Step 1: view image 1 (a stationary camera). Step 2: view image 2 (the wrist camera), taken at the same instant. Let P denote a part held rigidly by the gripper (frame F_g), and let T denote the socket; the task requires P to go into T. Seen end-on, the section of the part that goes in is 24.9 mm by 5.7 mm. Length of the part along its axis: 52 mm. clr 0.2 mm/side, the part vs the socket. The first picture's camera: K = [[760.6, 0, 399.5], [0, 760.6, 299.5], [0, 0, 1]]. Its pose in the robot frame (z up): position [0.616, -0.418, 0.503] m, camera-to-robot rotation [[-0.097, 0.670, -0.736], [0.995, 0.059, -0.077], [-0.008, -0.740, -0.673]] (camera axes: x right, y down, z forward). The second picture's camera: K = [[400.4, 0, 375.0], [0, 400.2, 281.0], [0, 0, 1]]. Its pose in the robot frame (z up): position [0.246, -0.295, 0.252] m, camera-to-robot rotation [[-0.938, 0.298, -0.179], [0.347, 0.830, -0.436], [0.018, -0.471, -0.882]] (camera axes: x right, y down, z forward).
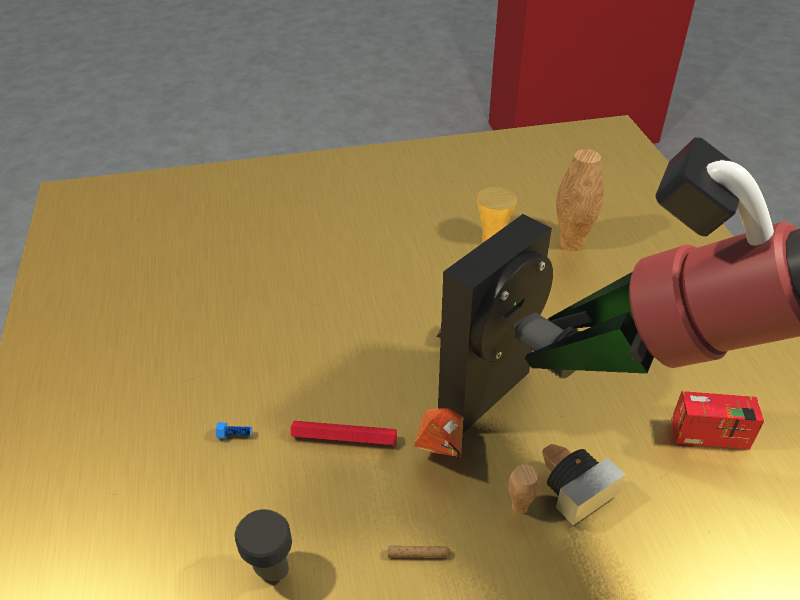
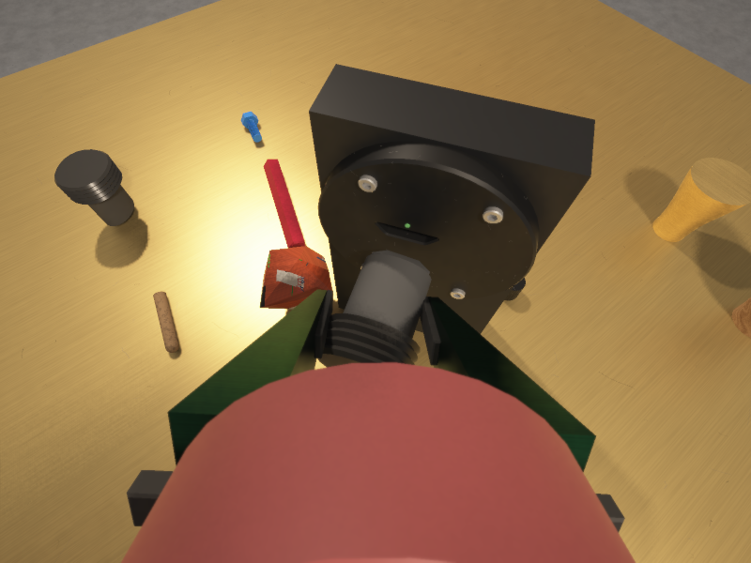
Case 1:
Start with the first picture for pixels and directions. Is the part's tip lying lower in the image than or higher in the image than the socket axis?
Lower

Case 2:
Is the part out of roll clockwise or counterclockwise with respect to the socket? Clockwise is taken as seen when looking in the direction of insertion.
Clockwise

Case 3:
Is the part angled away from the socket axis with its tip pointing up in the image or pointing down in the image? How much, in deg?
3 degrees up

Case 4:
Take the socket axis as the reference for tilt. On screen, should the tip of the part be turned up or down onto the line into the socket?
down

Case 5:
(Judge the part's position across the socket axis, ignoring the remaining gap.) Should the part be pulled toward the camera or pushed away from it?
pulled

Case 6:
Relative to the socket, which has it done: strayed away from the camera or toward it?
away
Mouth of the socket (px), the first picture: (514, 310)
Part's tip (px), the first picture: (519, 321)
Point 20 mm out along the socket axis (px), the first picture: (536, 323)
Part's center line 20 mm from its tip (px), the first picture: (540, 335)
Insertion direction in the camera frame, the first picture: [-0.73, -0.46, 0.51]
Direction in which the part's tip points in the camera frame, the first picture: [-0.70, -0.50, 0.50]
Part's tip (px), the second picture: (402, 257)
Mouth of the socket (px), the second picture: (406, 235)
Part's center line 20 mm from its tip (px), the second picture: (387, 298)
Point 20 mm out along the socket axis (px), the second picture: (392, 276)
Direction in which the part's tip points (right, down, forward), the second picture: [0.33, -0.85, 0.42]
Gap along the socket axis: 5.4 mm
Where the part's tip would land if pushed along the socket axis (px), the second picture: (406, 246)
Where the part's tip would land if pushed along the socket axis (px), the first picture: (513, 318)
